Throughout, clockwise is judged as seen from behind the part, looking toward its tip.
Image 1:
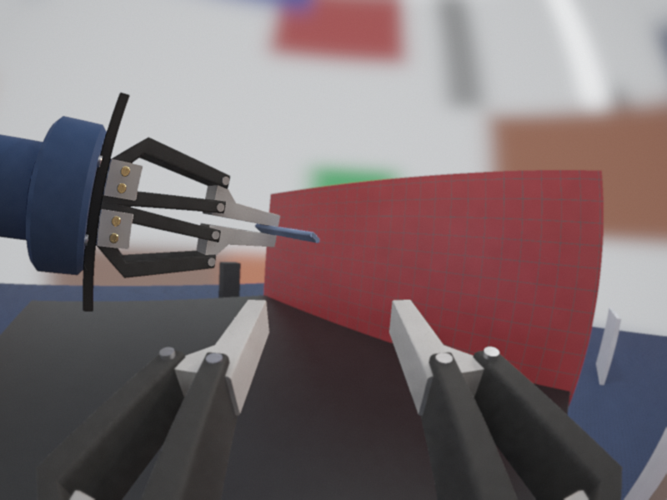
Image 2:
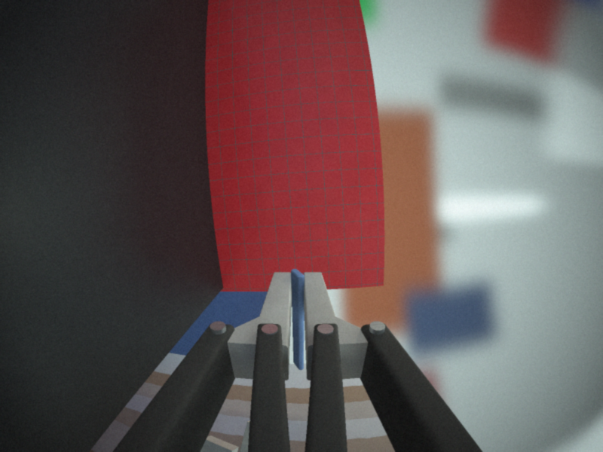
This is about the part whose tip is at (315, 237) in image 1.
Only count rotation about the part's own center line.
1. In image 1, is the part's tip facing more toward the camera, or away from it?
toward
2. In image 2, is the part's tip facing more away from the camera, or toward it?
away
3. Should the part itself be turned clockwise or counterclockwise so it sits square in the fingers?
clockwise
